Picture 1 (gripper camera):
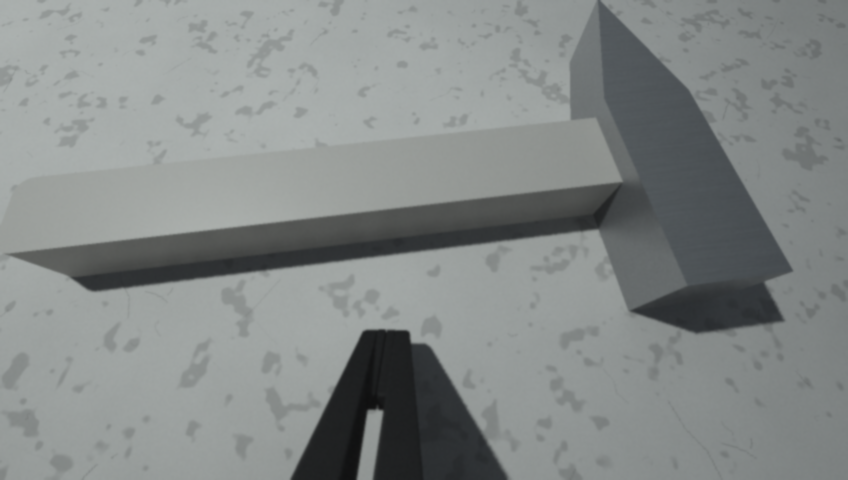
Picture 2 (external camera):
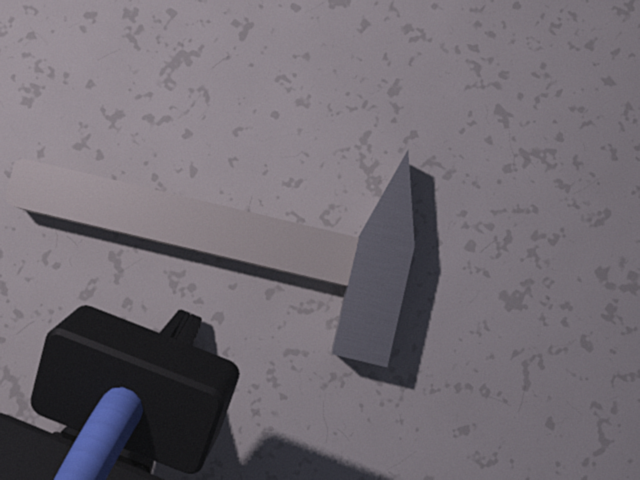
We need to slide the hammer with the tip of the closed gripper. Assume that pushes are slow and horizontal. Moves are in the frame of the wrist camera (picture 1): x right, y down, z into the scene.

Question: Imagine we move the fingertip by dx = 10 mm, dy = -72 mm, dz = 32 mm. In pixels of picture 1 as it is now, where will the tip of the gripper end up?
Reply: (425, 110)

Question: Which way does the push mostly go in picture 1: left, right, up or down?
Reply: up

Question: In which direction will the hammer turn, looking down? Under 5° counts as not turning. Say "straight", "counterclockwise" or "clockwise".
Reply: clockwise

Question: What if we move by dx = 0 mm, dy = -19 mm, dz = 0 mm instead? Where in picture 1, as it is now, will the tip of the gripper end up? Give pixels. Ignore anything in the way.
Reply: (387, 266)

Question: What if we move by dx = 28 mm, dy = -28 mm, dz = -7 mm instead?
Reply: (494, 233)

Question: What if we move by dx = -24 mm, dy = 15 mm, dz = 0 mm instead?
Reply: (296, 390)

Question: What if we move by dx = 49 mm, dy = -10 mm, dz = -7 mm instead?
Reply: (581, 304)
